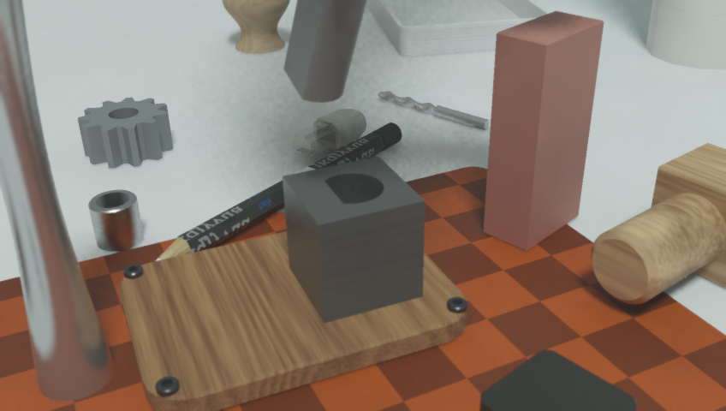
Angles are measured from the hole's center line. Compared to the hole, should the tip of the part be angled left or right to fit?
Right.

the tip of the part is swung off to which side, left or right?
left

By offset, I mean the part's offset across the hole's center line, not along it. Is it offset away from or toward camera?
Toward

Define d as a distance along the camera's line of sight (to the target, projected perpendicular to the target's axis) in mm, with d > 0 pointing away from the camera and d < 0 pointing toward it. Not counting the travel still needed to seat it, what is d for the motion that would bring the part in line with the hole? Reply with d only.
1.5

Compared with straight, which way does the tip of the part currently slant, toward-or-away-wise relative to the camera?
Away from the camera

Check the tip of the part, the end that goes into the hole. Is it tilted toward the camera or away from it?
Away from it

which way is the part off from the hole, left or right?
left
